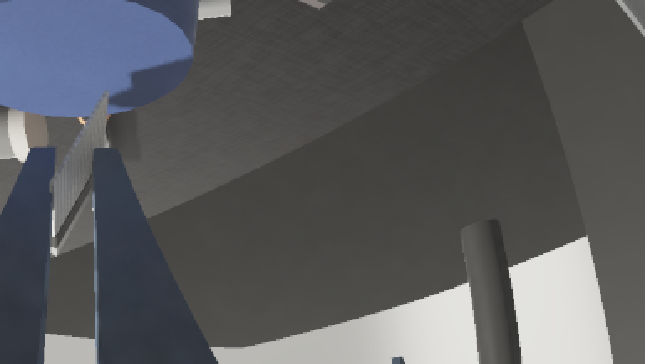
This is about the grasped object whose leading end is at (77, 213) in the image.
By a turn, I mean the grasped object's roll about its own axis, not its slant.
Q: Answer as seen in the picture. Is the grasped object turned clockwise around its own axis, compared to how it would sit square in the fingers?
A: Yes
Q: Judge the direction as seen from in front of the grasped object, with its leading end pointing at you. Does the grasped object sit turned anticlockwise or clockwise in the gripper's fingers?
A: Anticlockwise
